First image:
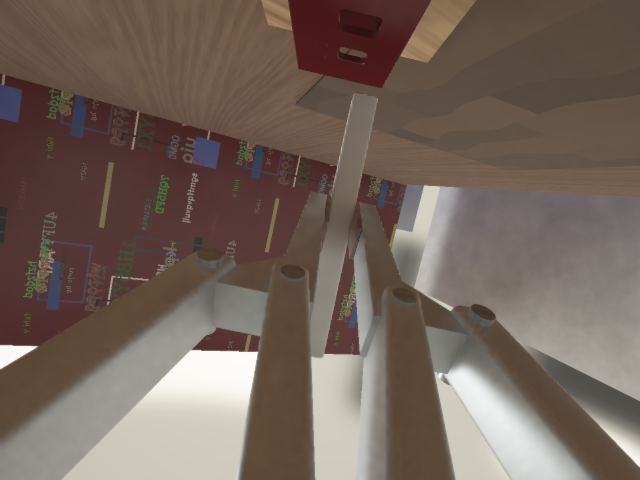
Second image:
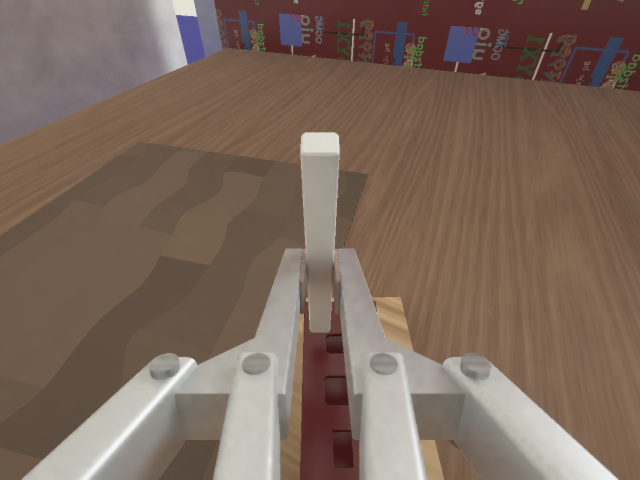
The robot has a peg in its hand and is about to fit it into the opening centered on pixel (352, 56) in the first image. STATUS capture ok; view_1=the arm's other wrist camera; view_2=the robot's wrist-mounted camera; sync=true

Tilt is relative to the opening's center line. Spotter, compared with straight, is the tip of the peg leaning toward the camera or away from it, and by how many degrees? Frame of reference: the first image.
Away from the camera, 8°
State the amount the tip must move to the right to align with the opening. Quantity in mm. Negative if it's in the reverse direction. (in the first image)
-7.1
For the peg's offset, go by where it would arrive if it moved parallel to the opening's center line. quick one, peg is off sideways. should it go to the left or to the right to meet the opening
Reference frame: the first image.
to the left
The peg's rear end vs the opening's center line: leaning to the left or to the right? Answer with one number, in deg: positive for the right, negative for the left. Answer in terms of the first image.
0
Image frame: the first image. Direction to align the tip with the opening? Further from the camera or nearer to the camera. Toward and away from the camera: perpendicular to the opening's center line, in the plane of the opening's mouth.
Nearer
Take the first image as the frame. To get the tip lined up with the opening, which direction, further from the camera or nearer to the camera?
Nearer
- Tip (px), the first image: (364, 99)
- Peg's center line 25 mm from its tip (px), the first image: (349, 171)
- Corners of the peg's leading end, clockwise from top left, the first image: (355, 91), (377, 97), (372, 106), (352, 101)
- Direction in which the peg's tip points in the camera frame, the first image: [0.21, -0.98, 0.04]
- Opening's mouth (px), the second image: (336, 343)
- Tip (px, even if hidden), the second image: (320, 323)
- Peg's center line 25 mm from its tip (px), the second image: (320, 291)
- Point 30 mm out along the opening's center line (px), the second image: (339, 298)
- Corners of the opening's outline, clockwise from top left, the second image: (325, 333), (346, 333), (348, 352), (326, 353)
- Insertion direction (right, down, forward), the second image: [0.00, 0.74, 0.67]
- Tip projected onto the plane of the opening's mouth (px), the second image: (319, 339)
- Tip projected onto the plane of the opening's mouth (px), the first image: (372, 63)
